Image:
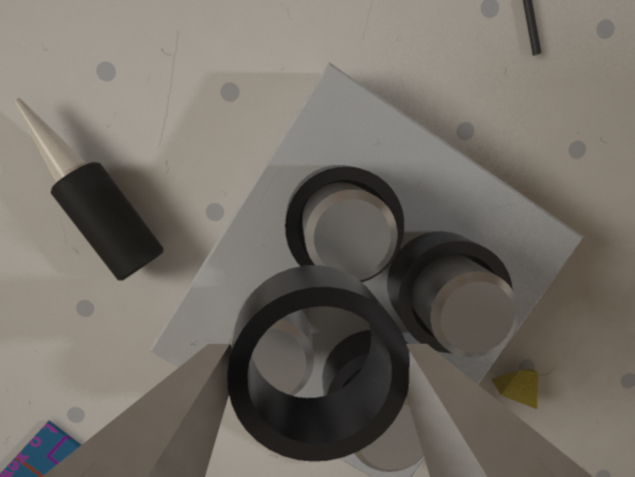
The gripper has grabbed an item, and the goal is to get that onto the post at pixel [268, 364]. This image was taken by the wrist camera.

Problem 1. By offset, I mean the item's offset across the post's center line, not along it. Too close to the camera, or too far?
Too close.
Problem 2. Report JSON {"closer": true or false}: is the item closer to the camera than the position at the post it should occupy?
{"closer": true}
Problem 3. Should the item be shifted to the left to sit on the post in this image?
Yes
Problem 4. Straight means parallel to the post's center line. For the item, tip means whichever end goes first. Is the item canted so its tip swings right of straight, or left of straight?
Left
